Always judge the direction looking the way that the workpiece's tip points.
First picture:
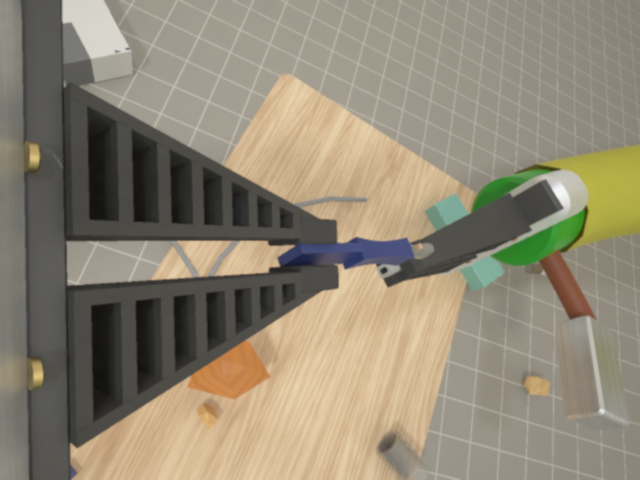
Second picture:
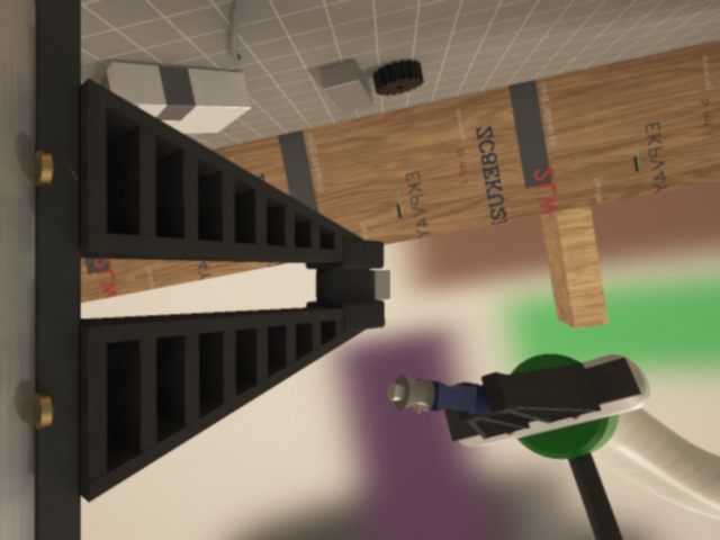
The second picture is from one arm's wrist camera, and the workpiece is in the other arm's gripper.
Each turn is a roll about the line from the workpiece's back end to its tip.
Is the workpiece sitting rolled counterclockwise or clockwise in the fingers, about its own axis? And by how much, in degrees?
22 deg counterclockwise
